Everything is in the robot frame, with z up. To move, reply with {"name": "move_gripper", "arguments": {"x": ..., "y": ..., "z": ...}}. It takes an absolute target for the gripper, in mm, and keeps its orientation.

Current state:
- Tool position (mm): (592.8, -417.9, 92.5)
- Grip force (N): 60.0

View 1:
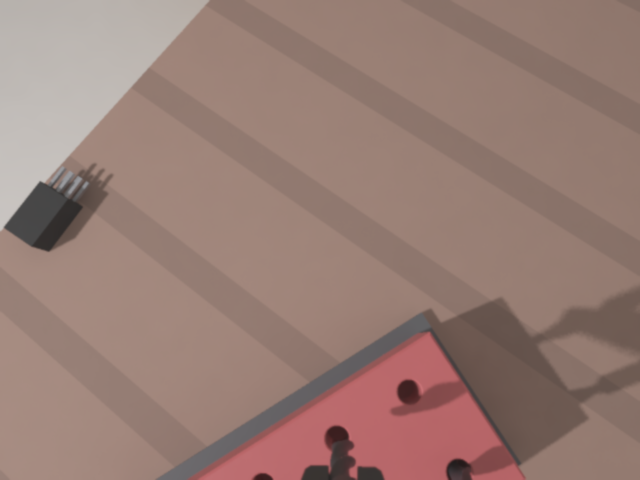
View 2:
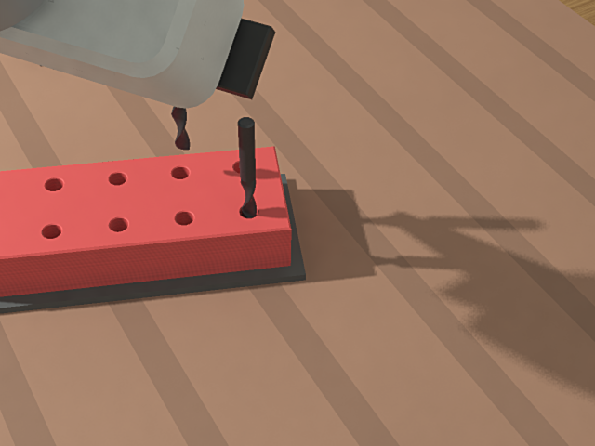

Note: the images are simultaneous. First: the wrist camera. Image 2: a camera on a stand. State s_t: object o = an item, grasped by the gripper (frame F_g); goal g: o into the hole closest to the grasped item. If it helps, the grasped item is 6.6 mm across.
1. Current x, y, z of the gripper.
(592.8, -417.9, 92.5)

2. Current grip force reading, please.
60.0 N
